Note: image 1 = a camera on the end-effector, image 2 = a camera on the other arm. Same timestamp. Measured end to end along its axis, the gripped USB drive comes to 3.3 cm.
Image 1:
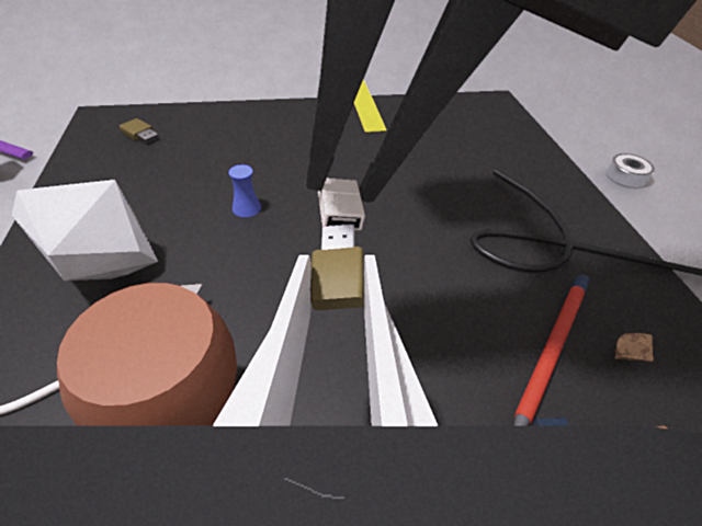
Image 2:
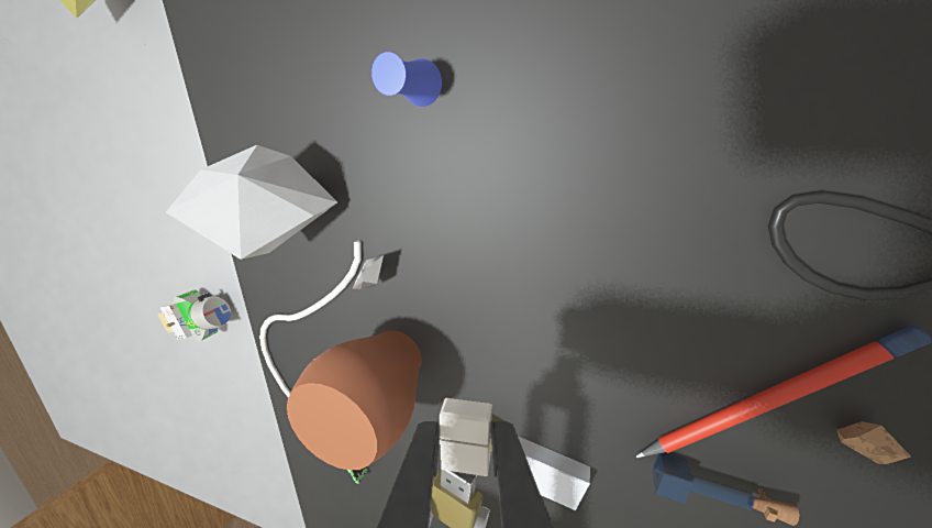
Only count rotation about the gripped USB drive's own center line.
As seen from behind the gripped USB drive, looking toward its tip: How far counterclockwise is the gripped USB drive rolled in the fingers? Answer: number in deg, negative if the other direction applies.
8
